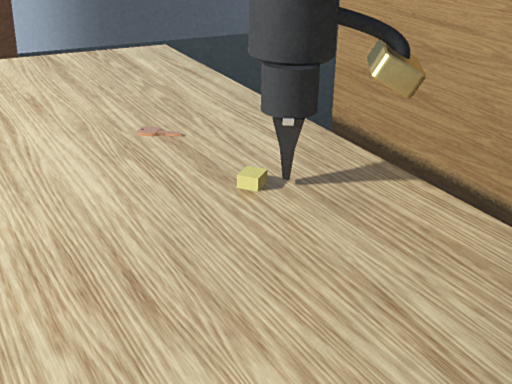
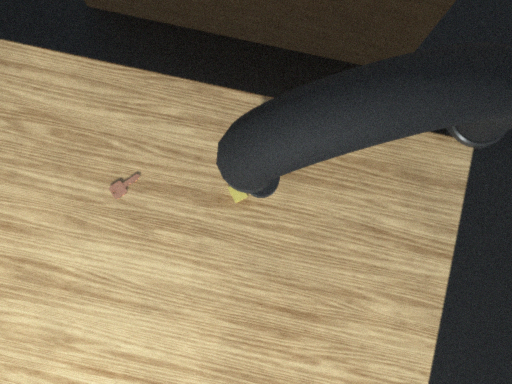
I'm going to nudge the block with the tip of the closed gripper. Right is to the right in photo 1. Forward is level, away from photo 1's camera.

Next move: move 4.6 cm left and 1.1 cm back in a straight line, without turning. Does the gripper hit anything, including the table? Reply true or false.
true
